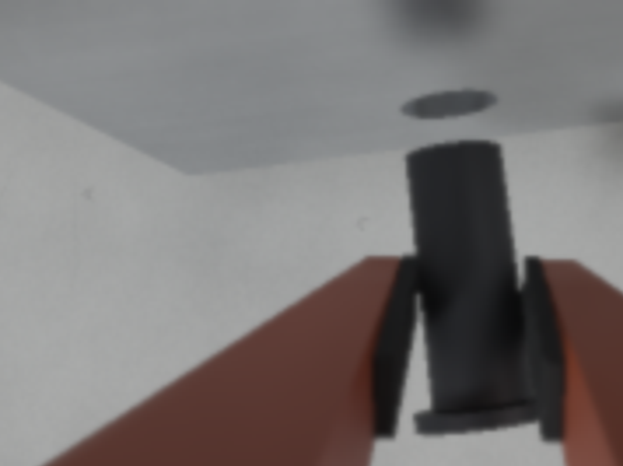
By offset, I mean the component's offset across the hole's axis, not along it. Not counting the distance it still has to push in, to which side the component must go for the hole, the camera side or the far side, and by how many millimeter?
To the far side, 8.2 mm.
